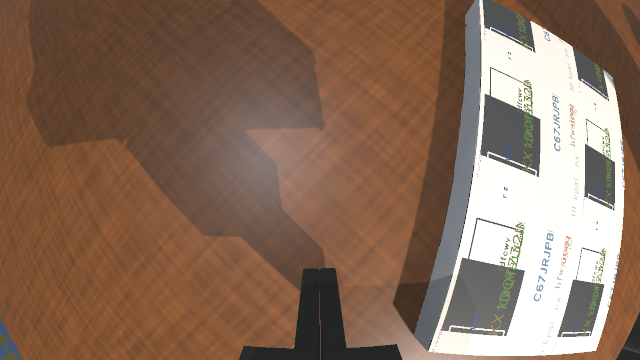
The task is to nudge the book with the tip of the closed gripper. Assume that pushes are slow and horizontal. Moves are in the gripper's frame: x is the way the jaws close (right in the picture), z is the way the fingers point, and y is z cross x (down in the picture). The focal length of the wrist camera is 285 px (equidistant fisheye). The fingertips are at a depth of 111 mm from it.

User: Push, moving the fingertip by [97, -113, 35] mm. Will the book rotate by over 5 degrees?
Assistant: Yes
